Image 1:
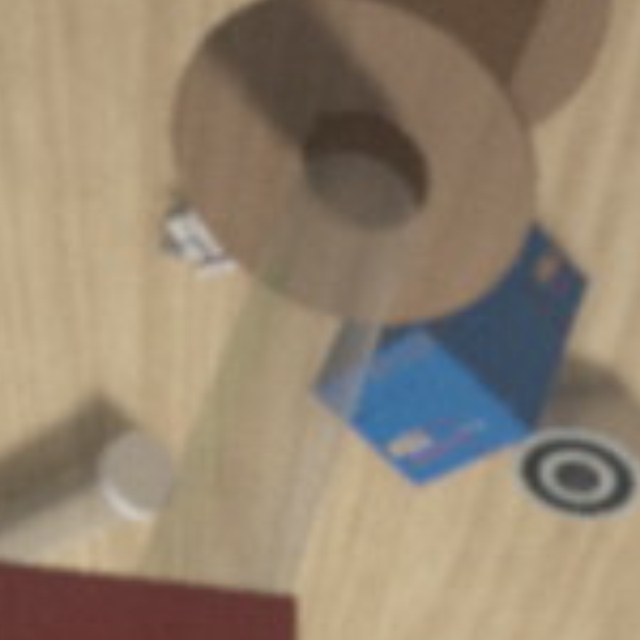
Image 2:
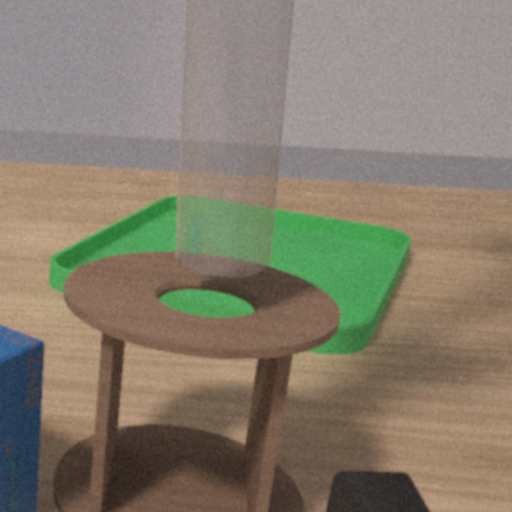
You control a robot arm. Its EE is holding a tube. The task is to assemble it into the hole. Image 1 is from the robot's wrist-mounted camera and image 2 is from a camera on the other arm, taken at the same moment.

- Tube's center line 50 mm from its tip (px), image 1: (272, 423)
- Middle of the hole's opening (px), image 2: (206, 297)
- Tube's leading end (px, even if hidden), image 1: (353, 201)
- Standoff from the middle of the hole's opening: 10.2 mm
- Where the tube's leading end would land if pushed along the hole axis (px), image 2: (217, 300)
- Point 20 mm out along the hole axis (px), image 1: (323, 245)
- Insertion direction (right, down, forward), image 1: [0.39, -0.79, 0.48]

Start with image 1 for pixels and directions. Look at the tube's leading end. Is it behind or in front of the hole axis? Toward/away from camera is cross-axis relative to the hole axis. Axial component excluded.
In front

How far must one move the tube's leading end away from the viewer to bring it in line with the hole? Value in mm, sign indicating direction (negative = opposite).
2.8
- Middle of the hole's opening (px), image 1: (360, 173)
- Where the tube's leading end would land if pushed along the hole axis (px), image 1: (372, 165)
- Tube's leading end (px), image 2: (222, 262)

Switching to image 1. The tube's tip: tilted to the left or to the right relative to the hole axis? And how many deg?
Left, 5°

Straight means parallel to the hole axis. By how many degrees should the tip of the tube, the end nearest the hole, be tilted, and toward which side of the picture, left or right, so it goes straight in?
5° to the right
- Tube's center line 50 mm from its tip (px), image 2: (236, 51)

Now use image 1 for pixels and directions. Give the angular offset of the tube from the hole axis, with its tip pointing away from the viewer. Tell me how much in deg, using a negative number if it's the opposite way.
-3

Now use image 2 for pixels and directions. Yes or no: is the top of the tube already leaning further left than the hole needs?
yes
